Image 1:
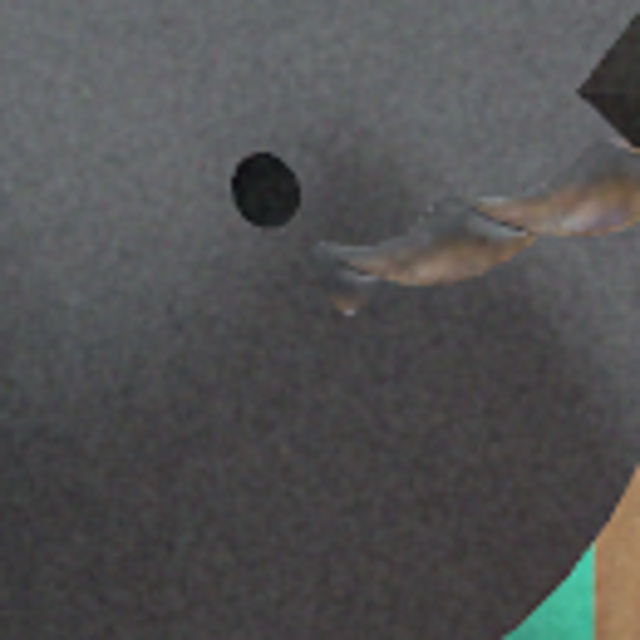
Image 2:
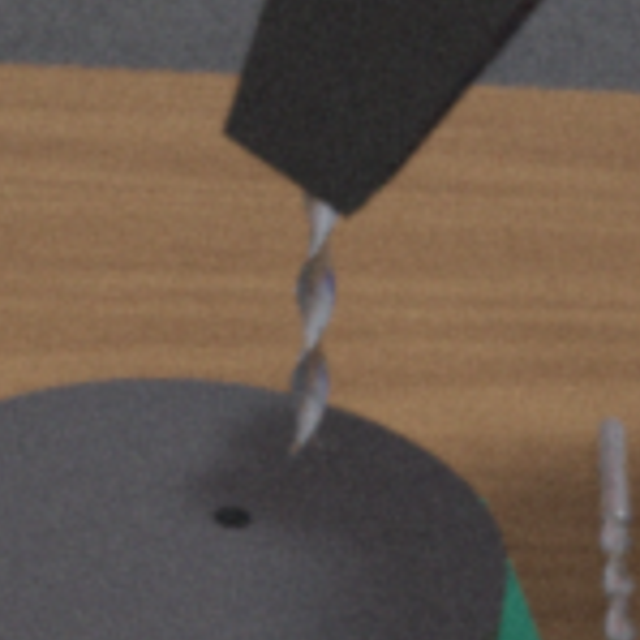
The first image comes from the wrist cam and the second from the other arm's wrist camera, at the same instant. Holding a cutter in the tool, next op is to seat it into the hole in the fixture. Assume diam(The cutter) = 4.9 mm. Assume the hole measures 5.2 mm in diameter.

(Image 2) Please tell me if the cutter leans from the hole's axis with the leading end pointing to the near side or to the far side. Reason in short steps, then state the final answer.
If it were straight, the cutter would be seen about 60° from end-on
It's seen about 65° from end-on
Its rear end leans 65 - 60 = 5° to the far side, so its leading end points to the near side
Final answer: near side
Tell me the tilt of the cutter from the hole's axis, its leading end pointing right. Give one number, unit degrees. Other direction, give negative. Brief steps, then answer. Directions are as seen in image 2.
Leading end at (305, 451)
20 mm back along its center line: (314, 301)
If it were straight, that would be at (318, 307)
The difference has a component of 3.9 px left
At about 8.33 px/mm, that's 3.9 / 8.33 = 0.5 mm
Its rear end leans asin(0.5 / 20) = 1° that way, so its leading end points right
Final answer: 1
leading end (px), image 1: (334, 278)
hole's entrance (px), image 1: (266, 190)
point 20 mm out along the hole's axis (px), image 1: (444, 108)
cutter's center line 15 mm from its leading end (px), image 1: (500, 221)
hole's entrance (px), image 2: (232, 517)
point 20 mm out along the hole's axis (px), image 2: (242, 379)
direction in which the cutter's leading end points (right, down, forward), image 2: [-0.05, 0.91, 0.40]
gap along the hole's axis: 10.3 mm
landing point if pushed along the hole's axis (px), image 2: (298, 521)
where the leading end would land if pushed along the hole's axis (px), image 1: (245, 314)
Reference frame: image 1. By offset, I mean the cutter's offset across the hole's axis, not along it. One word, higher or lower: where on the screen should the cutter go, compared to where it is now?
higher
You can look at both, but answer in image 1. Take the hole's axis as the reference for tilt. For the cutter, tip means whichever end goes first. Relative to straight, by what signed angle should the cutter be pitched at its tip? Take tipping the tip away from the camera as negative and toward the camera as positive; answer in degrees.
-5°
